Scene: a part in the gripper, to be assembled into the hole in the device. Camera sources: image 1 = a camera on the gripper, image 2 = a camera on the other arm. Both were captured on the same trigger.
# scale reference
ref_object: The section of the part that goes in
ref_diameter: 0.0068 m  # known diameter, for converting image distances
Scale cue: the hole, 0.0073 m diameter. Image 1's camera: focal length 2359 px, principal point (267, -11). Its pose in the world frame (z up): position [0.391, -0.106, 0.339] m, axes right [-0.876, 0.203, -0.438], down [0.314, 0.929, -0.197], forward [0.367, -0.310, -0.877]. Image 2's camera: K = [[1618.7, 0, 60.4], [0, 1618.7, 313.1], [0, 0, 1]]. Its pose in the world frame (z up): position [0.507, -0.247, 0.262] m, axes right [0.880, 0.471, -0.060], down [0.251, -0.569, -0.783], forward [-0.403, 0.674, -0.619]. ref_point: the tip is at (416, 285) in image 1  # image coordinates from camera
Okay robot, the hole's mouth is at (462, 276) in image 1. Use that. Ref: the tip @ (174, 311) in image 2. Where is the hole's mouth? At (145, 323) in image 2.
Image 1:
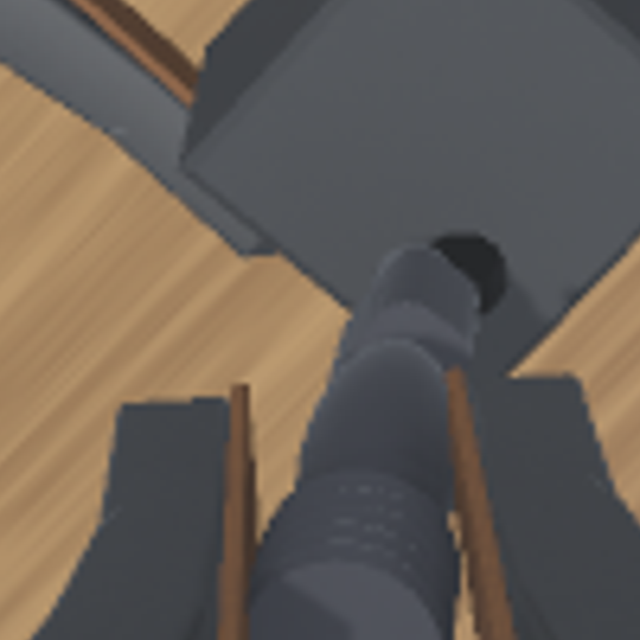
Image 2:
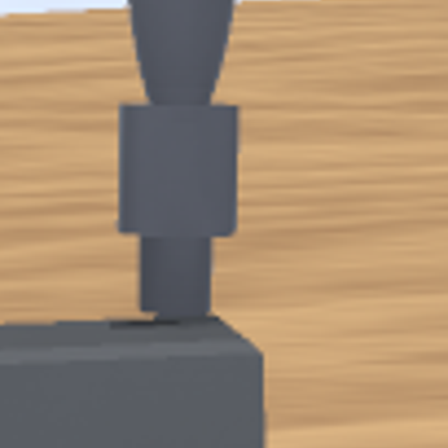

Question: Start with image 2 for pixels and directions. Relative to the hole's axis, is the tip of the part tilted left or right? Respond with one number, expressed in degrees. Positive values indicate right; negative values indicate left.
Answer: -3.6
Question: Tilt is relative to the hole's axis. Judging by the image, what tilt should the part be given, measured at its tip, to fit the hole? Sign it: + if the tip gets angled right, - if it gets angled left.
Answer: 3.6°
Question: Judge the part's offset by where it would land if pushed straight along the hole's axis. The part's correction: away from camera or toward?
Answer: Away from the camera.
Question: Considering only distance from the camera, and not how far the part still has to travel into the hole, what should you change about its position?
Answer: Move it farther from the camera
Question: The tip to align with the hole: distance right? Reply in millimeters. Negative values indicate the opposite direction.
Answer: -2.7
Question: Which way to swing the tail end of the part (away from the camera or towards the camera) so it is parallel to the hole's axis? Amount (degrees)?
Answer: Away, 4.3 deg
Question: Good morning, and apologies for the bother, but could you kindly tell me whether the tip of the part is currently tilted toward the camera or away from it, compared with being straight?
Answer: Away
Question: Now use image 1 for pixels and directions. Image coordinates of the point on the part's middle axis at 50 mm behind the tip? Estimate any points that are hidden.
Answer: (357, 575)
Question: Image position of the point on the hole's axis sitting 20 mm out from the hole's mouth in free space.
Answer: (476, 372)
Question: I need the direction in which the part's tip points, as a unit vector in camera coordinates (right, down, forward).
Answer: [0.13, -0.21, 0.97]
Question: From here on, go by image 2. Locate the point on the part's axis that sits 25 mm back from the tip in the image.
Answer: (180, 40)
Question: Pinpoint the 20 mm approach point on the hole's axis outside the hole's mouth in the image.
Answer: (136, 112)
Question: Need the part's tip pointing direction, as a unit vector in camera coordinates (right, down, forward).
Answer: [-0.01, 0.99, 0.15]
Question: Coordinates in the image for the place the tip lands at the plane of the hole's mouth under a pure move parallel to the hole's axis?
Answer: (174, 324)
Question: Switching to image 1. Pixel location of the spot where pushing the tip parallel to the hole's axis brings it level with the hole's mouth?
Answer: (415, 280)
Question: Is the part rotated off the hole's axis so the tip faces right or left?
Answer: Right
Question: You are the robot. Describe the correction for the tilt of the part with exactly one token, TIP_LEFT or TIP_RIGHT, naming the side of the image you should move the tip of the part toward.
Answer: TIP_LEFT
